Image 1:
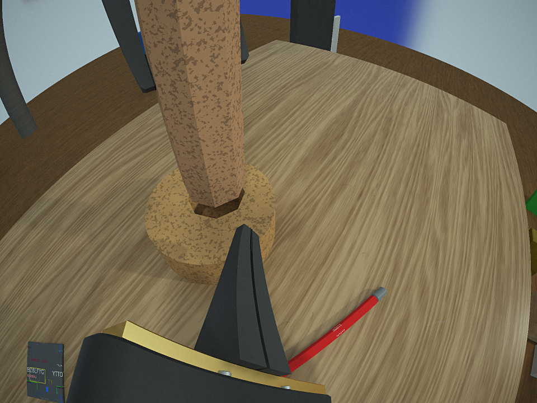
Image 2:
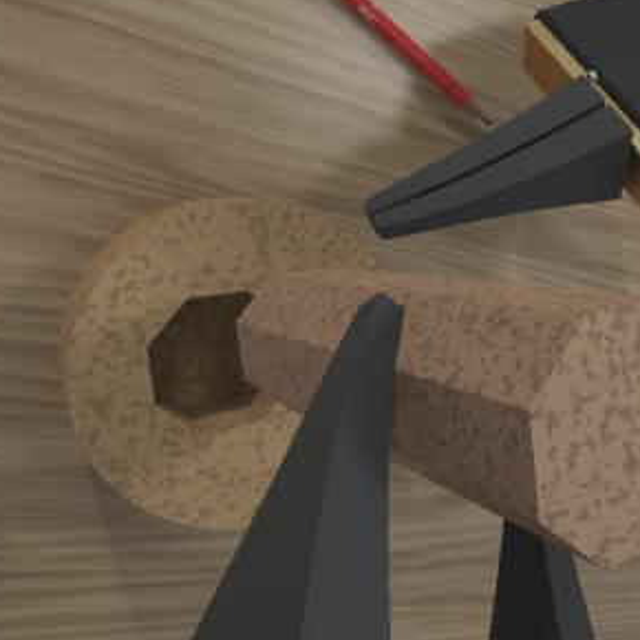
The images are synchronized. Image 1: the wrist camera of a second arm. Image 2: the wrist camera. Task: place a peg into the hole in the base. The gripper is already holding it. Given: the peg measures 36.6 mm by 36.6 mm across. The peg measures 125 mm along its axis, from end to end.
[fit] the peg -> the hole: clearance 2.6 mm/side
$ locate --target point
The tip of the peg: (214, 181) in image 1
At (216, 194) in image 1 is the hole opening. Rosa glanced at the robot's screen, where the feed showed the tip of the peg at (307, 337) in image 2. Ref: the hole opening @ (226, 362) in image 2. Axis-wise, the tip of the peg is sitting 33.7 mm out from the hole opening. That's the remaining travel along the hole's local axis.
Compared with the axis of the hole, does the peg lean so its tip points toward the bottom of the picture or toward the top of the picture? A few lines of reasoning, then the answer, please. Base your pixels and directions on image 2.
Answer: Tip at (307, 337)
50 mm back along its center line: (391, 361)
If it were straight, that would be at (381, 376)
The difference has a component of 13.3 px toward the top of the picture
At about 4.41 px/mm, that's 13.3 / 4.41 = 3.0 mm
Its back end leans asin(3.0 / 50) = 3° that way, so its tip points toward the bottom of the picture
Answer: Down
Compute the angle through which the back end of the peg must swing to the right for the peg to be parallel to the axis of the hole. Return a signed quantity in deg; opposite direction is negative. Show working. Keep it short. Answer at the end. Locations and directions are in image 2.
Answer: Tip at (307, 337)
50 mm back along its center line: (391, 361)
If it were straight, that would be at (381, 376)
The difference has a component of 11.4 px to the right
At about 4.24 px/mm, that's 11.4 / 4.24 = 2.7 mm
Its back end leans asin(2.7 / 50) = 3° that way, so its tip points to the left
Answer: -3
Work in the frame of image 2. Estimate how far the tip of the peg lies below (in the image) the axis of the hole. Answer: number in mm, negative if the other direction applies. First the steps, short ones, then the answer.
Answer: Tip at (307, 337), hole at (226, 362)
Gap along the axis ≈ 33.7 mm
Pushed straight in, it lands at (271, 318)
Its miss has a component of 38.4 px toward the top of the picture
Scale that way ≈ 3.2 px/mm
Offset = 38.4 / 3.2 = 12.0 mm
Answer: -12.0
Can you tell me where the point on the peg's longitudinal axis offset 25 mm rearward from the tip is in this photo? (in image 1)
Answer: (209, 153)
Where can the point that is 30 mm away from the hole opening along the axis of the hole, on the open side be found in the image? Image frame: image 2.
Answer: (252, 384)
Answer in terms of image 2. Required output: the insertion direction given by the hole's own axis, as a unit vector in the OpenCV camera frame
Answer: [-0.55, -0.12, 0.83]
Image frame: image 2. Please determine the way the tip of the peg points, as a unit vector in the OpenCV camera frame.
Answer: [-0.59, -0.05, 0.80]
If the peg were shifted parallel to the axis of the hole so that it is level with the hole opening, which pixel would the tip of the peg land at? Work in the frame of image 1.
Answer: (222, 213)
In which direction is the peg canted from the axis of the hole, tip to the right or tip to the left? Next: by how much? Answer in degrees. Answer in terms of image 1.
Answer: 1° left
